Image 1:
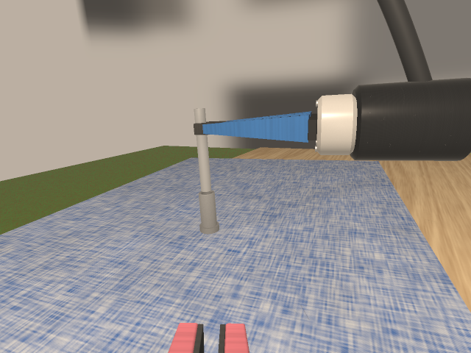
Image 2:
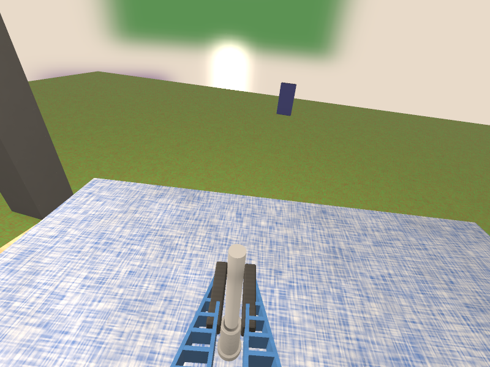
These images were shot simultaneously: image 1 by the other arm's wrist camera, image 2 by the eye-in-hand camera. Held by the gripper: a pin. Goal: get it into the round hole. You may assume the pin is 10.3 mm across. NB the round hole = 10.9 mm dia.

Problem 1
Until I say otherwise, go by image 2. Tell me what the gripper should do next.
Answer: It's lined up and straight, so slide it straight in.
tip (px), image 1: (206, 190)
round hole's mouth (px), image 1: (206, 192)
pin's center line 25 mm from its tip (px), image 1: (204, 165)
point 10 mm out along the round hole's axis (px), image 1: (205, 182)
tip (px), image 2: (231, 321)
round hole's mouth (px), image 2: (231, 323)
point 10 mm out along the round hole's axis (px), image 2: (231, 316)
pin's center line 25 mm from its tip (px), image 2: (233, 303)
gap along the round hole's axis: 2 mm
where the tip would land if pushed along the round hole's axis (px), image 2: (231, 323)
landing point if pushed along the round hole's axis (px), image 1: (206, 192)
